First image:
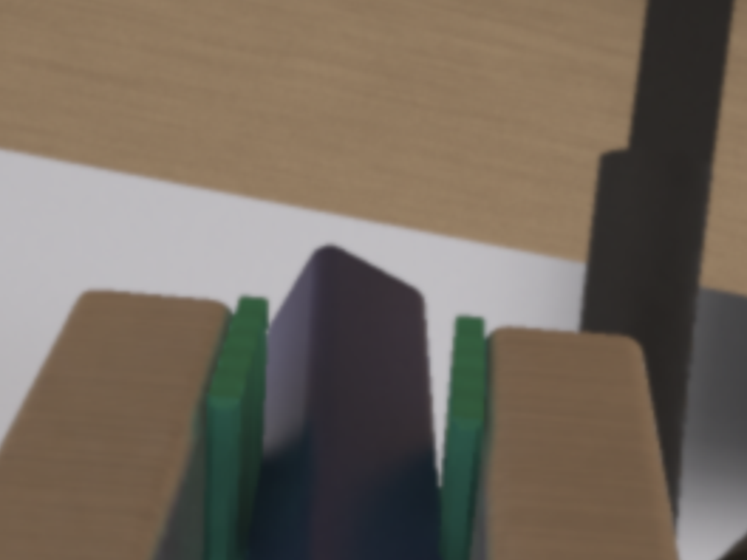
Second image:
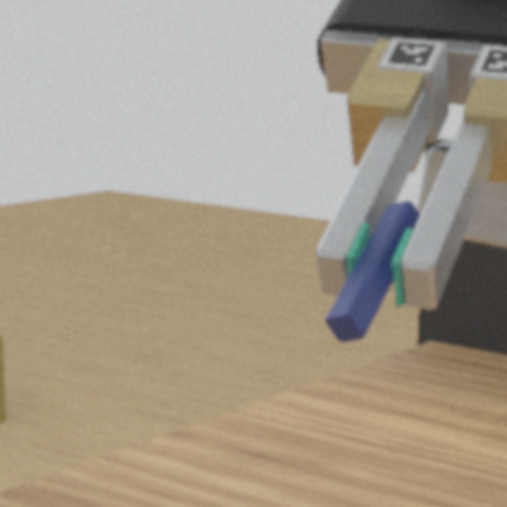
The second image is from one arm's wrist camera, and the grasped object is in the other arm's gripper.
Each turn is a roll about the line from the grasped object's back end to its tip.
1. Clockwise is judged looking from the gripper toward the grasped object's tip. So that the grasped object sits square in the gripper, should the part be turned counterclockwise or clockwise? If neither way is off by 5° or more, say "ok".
counterclockwise
